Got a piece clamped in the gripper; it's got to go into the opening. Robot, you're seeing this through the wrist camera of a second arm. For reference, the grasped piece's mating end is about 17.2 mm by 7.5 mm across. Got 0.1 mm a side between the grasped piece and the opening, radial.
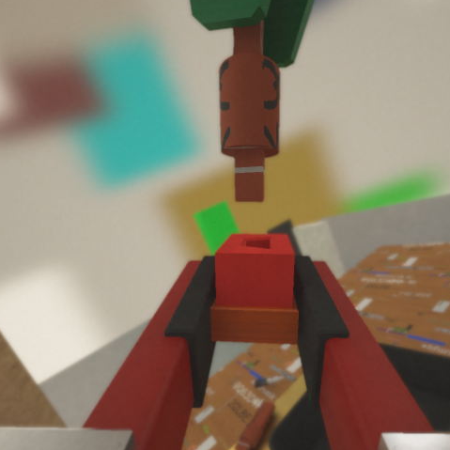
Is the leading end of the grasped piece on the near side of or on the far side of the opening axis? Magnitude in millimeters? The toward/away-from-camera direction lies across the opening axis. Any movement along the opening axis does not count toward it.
Near side, 2.0 mm
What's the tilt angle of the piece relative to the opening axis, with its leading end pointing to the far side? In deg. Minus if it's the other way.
-2
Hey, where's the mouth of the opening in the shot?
[257, 241]
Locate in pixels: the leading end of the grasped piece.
[250, 201]
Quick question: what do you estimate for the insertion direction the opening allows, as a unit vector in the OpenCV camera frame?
[0.00, 0.97, 0.23]
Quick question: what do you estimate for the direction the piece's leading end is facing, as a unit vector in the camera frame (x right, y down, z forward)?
[0.00, 0.98, 0.21]
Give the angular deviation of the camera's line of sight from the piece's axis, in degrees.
89 degrees
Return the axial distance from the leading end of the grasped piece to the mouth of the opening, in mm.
12.0 mm
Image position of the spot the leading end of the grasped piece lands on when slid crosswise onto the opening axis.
[257, 201]
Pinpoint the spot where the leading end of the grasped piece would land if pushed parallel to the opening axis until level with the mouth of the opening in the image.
[250, 243]
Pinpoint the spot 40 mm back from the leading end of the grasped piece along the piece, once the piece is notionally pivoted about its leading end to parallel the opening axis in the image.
[250, 38]
